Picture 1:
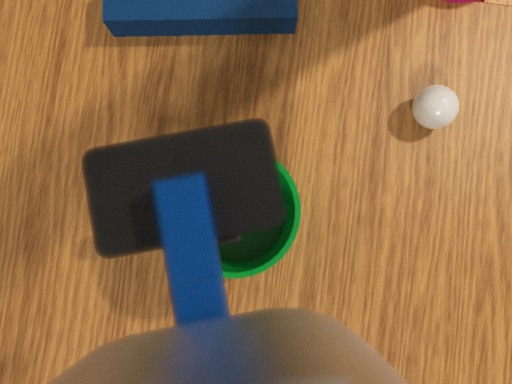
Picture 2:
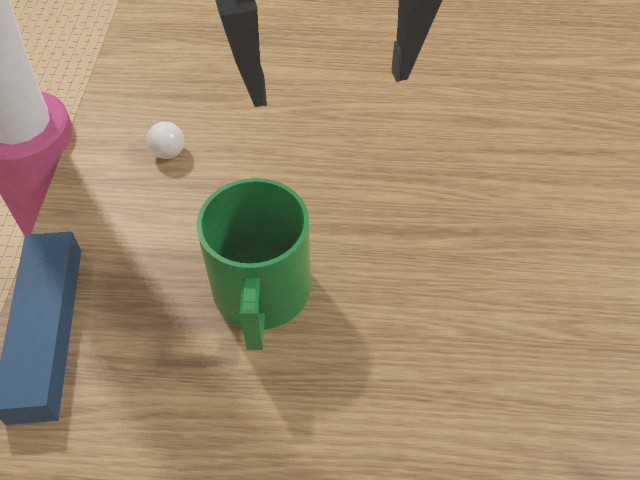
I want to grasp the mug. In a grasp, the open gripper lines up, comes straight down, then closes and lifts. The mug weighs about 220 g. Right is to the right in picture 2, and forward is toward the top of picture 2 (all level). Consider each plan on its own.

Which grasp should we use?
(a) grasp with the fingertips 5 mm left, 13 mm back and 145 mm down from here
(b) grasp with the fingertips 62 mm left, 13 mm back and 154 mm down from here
(a)

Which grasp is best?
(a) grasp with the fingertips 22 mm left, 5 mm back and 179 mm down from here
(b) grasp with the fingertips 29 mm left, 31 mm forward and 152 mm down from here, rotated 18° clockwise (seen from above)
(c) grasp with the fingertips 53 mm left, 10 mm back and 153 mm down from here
(a)

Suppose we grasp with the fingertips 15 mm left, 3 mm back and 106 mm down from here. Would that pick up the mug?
No

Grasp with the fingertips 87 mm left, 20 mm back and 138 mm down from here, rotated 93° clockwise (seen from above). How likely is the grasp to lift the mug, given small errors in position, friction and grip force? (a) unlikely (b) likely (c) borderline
a

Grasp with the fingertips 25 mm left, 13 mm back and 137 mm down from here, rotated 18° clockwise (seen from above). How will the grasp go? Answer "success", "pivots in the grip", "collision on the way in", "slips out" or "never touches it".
success

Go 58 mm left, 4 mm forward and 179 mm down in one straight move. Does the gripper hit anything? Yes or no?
Yes
